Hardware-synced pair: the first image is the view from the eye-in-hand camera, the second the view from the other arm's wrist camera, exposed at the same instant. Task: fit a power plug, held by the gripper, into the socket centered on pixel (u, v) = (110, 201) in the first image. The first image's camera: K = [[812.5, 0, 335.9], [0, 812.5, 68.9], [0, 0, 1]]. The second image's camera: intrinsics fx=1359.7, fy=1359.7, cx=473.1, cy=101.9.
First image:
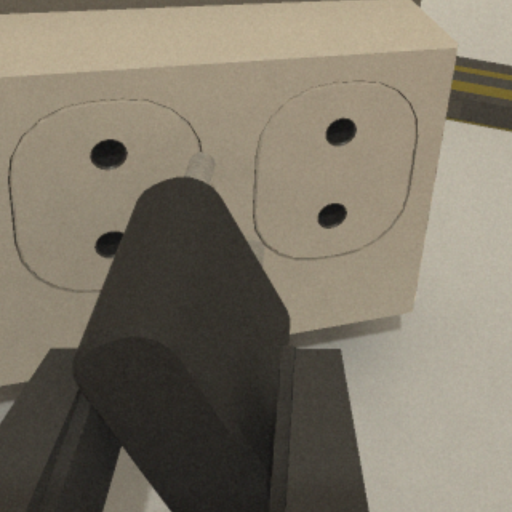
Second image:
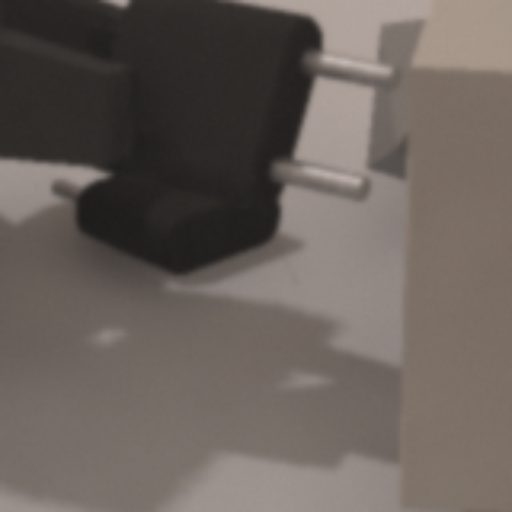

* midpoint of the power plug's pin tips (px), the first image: (228, 206)
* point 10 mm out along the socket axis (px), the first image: (116, 236)
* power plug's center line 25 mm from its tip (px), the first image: (208, 300)
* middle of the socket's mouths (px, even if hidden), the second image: (437, 112)
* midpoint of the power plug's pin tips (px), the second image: (381, 134)
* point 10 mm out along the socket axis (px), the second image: (381, 109)
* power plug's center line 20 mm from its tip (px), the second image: (274, 110)
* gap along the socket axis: 7.9 mm
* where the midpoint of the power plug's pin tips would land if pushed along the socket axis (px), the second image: (429, 136)
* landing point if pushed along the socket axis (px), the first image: (219, 180)

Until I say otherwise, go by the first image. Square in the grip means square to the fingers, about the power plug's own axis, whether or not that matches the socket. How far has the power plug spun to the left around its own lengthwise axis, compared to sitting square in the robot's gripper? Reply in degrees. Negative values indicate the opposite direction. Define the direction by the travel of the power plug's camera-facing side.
25

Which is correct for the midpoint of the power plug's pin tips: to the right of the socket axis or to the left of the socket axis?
right

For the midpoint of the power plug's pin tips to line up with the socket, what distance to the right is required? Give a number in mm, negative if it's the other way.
-18.9

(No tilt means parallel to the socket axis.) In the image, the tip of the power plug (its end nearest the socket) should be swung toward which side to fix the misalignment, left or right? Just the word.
left

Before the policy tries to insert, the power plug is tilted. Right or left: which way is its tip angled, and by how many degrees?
Right, 17 degrees

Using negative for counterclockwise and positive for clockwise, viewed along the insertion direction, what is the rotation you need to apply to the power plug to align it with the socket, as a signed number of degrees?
+29°

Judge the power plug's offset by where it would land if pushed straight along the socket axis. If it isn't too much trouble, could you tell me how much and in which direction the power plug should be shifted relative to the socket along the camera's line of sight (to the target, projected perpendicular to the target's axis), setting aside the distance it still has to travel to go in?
2.0 mm toward the camera

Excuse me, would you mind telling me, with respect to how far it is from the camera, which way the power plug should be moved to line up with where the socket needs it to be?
Nearer the camera

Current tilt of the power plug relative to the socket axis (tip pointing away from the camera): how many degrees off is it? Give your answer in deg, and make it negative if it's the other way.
7

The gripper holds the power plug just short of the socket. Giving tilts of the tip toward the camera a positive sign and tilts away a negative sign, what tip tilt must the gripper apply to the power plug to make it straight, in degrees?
+7°
